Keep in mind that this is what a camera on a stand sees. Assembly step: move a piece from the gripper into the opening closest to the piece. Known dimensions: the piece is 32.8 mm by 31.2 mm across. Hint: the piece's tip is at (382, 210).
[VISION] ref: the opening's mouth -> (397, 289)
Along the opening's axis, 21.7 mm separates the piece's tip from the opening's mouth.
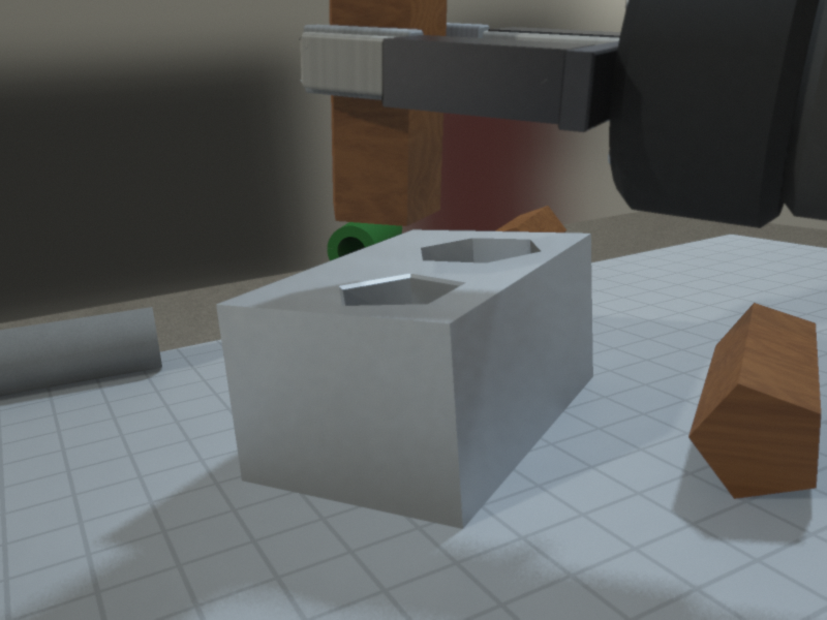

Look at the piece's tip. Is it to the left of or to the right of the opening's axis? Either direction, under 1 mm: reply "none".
Left

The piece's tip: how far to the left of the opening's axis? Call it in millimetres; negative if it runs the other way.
+2

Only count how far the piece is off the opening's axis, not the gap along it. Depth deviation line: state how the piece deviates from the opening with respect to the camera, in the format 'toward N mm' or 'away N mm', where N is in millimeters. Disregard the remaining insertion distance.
away 10 mm

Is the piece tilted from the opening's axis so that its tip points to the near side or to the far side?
Far side

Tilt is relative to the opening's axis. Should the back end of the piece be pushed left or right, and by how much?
Left, 5°

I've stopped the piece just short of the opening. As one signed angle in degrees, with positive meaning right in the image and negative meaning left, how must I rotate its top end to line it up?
-5°
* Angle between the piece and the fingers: 90°
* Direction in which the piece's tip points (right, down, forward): [-0.02, 0.92, 0.38]
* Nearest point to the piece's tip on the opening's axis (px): (391, 214)
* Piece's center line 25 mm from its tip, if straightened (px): (374, 123)
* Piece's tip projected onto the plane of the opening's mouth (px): (388, 282)
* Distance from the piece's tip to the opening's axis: 10 mm
